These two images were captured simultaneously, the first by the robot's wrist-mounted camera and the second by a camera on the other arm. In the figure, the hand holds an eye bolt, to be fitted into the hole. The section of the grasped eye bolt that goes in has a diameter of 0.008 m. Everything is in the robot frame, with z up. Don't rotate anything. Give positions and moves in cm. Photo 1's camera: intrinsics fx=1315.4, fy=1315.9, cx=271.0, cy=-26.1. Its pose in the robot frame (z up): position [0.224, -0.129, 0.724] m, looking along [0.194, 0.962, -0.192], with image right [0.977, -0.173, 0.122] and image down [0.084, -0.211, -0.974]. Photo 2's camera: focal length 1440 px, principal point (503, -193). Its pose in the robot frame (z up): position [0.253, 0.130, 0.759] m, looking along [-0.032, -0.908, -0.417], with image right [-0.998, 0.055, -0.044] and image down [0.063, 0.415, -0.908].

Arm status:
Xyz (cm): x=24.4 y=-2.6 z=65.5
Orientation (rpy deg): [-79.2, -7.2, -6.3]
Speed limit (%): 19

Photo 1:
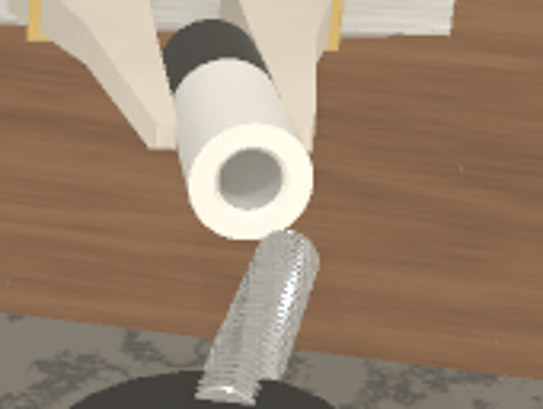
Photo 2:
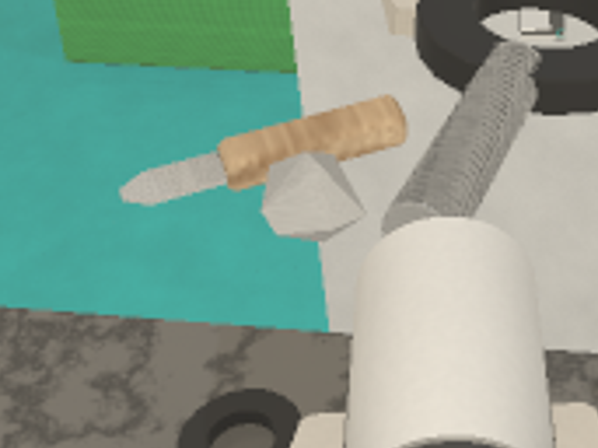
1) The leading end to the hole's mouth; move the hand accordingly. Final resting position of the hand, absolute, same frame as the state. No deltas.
x=24.1 y=-1.3 z=66.0
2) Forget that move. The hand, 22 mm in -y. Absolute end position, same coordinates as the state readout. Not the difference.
x=24.4 y=-4.8 z=65.5
